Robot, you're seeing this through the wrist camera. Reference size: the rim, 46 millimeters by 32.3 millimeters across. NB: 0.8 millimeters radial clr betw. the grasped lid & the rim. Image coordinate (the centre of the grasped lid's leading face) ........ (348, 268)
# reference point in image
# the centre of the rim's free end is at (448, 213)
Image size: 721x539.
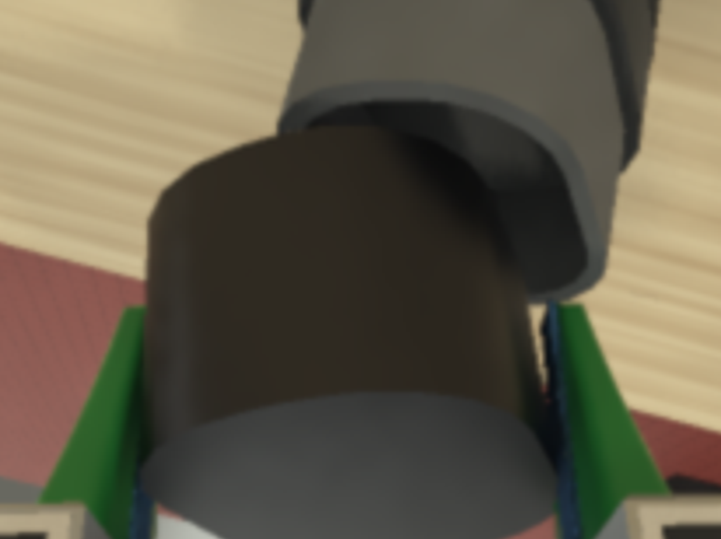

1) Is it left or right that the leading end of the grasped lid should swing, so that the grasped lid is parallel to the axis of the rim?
right

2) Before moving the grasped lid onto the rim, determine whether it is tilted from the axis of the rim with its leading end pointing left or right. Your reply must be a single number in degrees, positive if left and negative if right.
17

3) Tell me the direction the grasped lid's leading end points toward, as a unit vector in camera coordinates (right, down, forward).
[-0.09, -0.87, 0.49]

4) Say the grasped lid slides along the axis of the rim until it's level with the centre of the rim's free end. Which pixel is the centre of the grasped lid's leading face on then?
(361, 218)

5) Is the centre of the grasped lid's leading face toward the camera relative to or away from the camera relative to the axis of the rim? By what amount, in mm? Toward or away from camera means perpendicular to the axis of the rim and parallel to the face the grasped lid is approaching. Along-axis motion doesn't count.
5.8 mm away

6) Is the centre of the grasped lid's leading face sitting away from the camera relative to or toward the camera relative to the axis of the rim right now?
away

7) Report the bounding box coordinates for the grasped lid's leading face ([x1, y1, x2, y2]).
[148, 122, 522, 366]

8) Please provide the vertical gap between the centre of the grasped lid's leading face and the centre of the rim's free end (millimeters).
6.5

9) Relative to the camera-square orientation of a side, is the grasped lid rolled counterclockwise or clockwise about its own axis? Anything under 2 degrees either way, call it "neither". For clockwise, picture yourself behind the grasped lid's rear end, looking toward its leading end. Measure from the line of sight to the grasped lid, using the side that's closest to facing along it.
counterclockwise

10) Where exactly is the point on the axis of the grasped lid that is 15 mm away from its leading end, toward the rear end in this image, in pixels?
(359, 389)

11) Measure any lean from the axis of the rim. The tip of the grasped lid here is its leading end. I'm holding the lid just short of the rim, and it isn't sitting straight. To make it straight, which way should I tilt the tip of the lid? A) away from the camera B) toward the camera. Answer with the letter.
B

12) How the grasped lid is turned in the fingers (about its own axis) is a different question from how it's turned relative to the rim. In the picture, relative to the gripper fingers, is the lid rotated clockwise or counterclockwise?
It's rotated counterclockwise.
